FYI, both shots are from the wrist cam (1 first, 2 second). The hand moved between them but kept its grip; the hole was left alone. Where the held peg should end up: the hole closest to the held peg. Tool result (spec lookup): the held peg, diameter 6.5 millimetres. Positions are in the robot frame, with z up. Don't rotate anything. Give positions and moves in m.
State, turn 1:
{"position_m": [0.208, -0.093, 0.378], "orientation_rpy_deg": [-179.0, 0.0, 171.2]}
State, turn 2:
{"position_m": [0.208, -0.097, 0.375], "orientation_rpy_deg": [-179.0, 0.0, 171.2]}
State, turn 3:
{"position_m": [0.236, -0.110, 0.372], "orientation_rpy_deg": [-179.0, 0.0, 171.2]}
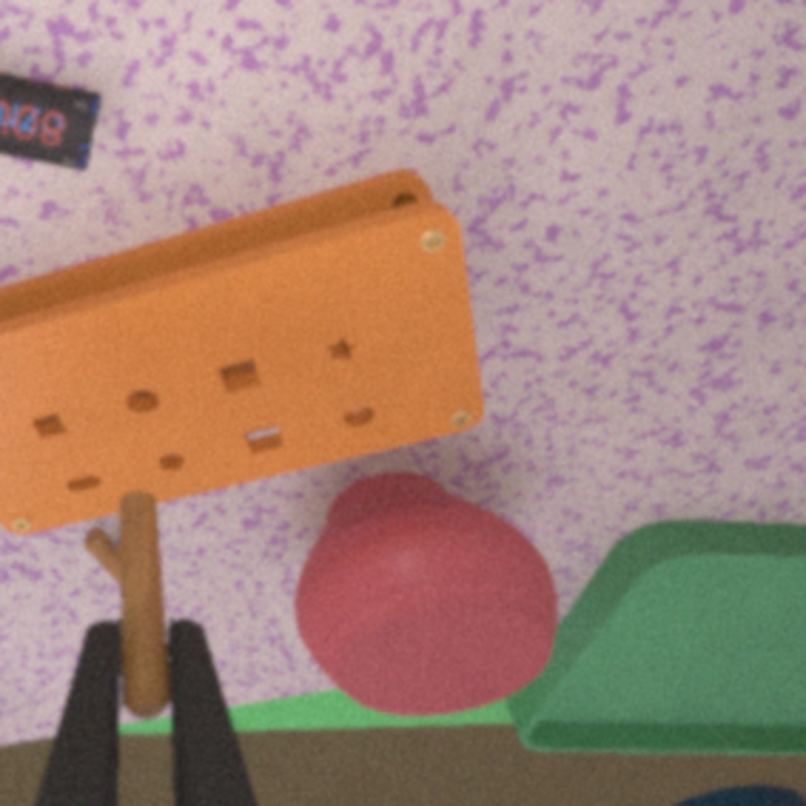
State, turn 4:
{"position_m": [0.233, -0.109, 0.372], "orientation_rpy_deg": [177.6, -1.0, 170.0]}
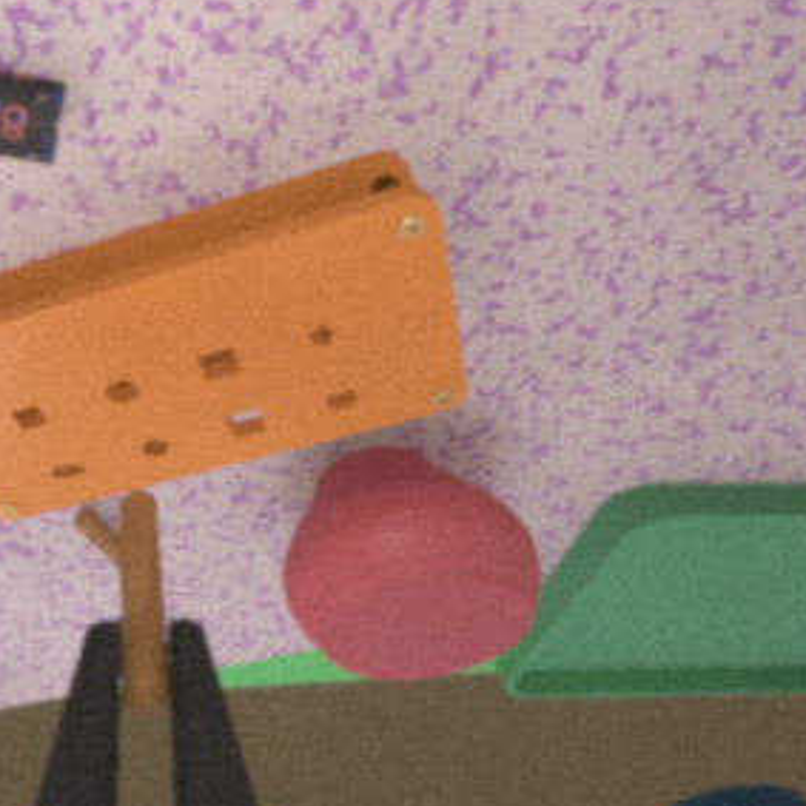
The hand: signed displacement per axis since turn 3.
[-0.003, 0.001, 0.000]
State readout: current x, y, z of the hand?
[0.233, -0.109, 0.372]
